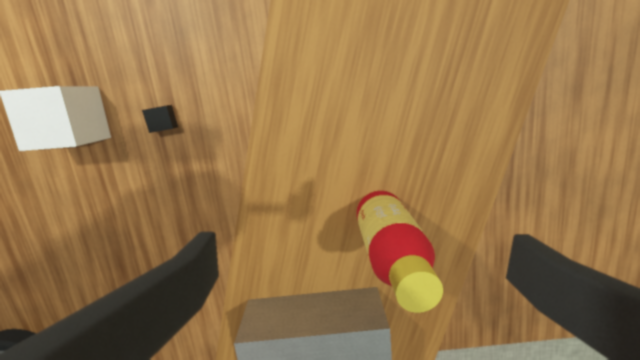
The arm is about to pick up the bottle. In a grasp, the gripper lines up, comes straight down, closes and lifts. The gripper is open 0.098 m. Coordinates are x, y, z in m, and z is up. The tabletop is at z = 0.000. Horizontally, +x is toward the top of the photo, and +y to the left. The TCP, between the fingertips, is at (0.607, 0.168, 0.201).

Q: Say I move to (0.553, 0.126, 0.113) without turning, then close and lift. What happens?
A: It's held firmly, and lifts cleanly.

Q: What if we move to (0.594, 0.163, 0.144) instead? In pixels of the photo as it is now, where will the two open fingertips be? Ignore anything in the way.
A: (261, 223) and (452, 224)

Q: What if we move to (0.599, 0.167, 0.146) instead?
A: (253, 215) and (448, 216)

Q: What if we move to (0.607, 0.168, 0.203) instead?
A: (215, 258) and (512, 259)

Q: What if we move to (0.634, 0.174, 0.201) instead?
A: (190, 177) and (503, 180)
